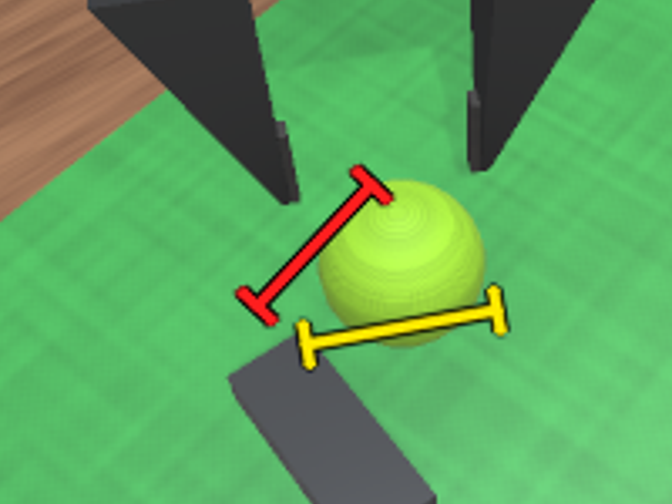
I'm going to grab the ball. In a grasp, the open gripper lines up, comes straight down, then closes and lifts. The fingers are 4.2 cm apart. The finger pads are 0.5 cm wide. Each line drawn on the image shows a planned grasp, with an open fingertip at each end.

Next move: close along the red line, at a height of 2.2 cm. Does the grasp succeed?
No
